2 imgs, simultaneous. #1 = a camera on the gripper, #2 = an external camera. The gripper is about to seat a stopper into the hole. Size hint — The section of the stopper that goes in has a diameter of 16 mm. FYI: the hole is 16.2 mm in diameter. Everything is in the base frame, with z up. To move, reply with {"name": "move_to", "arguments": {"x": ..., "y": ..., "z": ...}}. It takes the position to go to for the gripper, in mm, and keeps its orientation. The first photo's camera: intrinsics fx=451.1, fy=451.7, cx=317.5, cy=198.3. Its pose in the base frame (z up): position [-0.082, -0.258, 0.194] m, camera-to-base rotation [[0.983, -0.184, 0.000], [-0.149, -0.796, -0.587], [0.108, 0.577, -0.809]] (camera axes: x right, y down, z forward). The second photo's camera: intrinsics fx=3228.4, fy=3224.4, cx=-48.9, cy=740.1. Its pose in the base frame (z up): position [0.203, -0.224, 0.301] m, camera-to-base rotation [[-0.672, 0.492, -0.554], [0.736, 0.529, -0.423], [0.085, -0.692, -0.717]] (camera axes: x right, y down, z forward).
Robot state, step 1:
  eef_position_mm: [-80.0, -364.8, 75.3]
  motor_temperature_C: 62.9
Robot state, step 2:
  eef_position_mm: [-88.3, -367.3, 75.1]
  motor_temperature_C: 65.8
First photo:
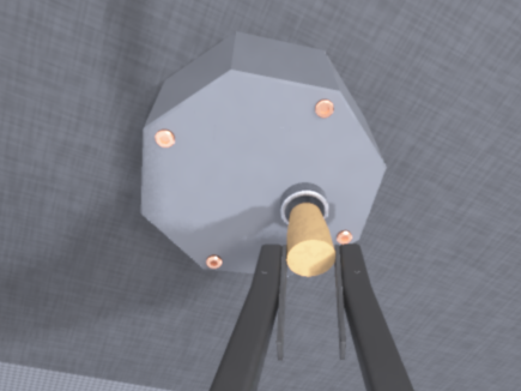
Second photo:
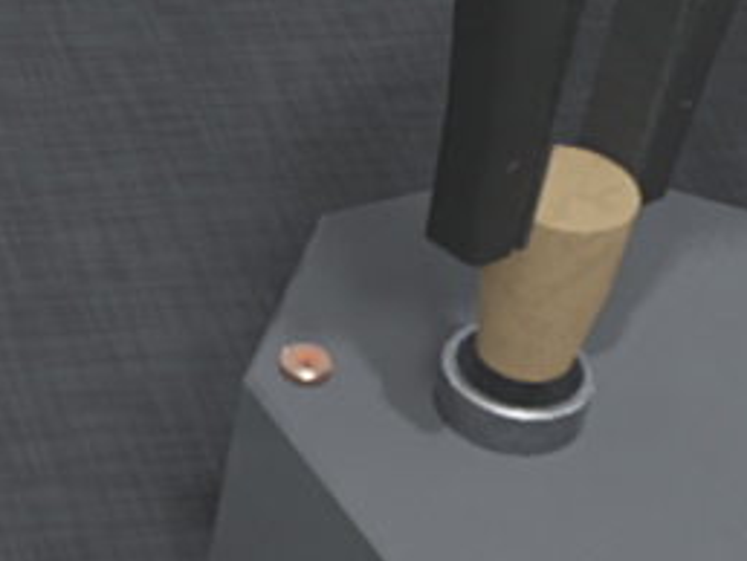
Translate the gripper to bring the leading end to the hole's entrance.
{"name": "move_to", "arguments": {"x": -88.3, "y": -367.3, "z": 72.6}}
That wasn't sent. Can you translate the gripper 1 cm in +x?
{"name": "move_to", "arguments": {"x": -78.3, "y": -367.3, "z": 75.1}}
